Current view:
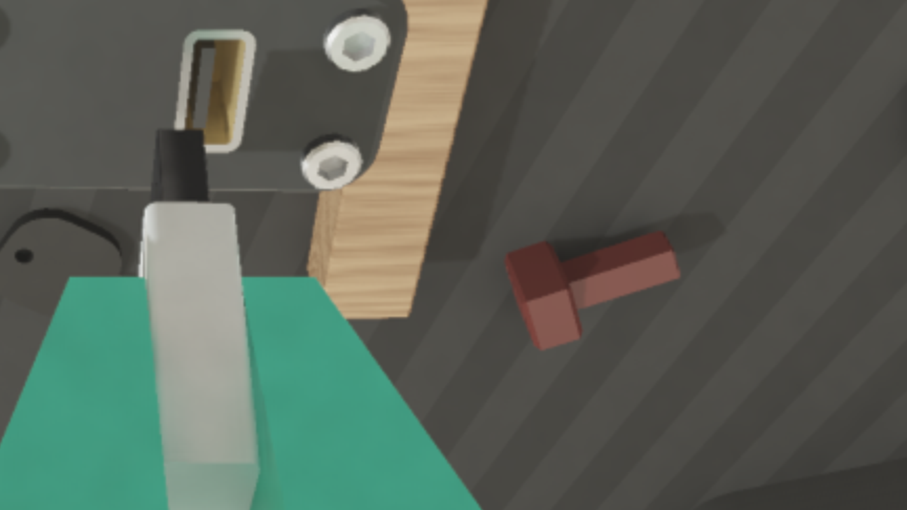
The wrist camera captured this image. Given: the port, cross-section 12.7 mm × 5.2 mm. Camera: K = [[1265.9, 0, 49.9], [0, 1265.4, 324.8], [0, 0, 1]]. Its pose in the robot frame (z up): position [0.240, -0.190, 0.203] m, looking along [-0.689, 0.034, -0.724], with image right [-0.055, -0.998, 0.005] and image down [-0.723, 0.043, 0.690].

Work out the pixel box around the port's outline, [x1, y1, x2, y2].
[182, 38, 246, 144]
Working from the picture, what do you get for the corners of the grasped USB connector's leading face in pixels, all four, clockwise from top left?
(156, 126), (204, 127), (192, 212), (148, 211)
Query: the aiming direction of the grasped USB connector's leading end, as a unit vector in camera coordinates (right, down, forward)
[0.01, -0.80, 0.60]
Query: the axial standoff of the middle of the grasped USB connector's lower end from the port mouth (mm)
9.3
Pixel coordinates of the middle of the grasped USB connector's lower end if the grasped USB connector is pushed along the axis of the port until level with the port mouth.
(168, 117)
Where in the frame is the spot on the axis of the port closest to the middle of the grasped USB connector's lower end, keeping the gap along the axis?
(222, 146)
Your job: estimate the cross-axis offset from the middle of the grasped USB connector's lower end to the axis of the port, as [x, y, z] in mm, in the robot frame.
[2.7, -4.6, 0.0]
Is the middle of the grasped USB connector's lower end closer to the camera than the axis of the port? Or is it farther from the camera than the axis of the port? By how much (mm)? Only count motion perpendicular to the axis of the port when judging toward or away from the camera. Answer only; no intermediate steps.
2.0 mm farther
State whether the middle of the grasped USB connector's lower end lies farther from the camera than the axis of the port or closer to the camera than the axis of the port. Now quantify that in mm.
2.0 mm farther
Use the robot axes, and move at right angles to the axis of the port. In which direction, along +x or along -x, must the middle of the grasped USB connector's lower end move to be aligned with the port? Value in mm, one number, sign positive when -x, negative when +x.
-2.7
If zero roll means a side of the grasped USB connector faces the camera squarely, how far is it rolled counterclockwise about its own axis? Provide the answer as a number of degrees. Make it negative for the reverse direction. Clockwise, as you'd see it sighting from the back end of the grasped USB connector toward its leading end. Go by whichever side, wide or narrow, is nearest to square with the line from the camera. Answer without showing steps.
-7
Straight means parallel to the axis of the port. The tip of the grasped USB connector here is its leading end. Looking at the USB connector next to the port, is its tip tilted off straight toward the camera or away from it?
Its tip is tilted off toward the camera.
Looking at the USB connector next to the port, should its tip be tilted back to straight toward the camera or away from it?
Its tip should be tilted back away from the camera.
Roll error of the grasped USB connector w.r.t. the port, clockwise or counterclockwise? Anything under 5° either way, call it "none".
none
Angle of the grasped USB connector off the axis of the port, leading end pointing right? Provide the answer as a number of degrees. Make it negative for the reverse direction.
3
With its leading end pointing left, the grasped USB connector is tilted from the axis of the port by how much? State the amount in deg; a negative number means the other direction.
-3
